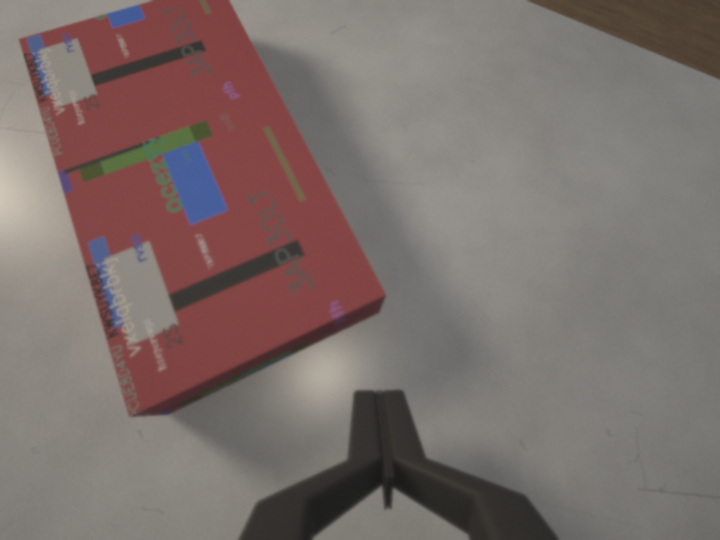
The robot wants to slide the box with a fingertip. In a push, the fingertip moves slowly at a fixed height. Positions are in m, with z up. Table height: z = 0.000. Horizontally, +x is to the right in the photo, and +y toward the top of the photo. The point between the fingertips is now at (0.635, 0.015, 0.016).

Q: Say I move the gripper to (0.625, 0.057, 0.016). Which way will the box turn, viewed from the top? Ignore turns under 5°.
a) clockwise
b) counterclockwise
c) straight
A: b

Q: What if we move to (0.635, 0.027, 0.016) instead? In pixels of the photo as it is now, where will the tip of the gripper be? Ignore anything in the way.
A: (377, 359)

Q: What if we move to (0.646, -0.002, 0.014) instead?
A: (418, 465)
